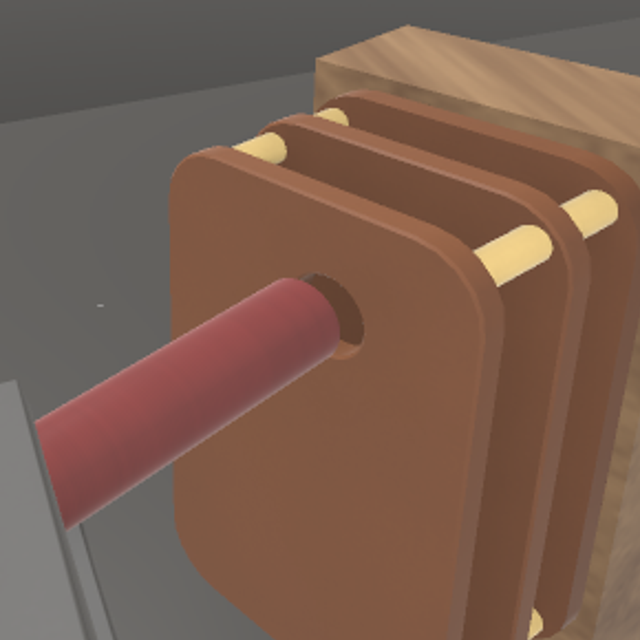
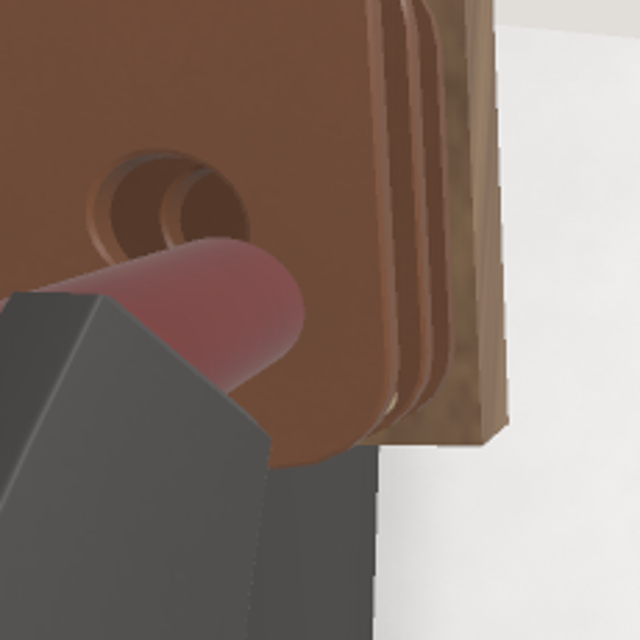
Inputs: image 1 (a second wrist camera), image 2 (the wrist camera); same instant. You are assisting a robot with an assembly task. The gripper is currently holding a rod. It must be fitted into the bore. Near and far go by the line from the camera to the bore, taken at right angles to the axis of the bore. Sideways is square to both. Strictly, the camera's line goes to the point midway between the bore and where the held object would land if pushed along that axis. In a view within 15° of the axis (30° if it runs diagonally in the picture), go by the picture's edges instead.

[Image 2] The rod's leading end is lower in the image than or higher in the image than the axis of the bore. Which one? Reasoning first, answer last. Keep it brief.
Tip at [235, 302], bore at [169, 222]
Gap along the axis ≈ 10.9 mm
Pushed straight in, it lands at [274, 297]
Its miss has a component of 78.5 px toward the bottom of the picture
Scale that way ≈ 11.51 px/mm
Offset = 78.5 / 11.51 = 6.8 mm
Final answer: lower

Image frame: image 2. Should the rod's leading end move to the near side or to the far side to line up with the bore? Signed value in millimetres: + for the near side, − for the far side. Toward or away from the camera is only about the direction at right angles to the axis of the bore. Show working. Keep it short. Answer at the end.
Image 2: tip at [235, 302], bore at [169, 222]
Image 1: tip at [308, 314], bore at [325, 315]
Let g be the gap along the axis, d the offset away from image 2's camera, and s the offset downward in image 2
s ≈ 6.8 mm
In image 2 it looks -4.1 mm out along the axis: 0.31 g + 0.95 d - 0.07 s = -4.1
In image 1 it looks 1.7 mm out along the axis: 0.75 g + 0.43 d - 0.5 s = 1.7
Solving: g = 11.1 mm, d = -7.4 mm
Final answer: -7.4

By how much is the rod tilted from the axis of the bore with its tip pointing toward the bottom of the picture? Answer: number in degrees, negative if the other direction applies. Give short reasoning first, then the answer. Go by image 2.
Tip at [235, 302]
10 mm back along its center line: [196, 320]
If it were straight, that would be at [192, 306]
The difference has a component of 13.8 px toward the bottom of the picture
At about 13.35 px/mm, that's 13.8 / 13.35 = 1.0 mm
Its back end leans asin(1.0 / 10) = 6° that way, so its tip points toward the top of the picture
Final answer: -6

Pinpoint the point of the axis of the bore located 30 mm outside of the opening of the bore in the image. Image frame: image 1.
[157, 402]

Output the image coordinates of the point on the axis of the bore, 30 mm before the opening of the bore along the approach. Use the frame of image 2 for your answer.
[4, 213]

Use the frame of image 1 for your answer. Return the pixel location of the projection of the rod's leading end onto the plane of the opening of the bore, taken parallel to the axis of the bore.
[367, 284]
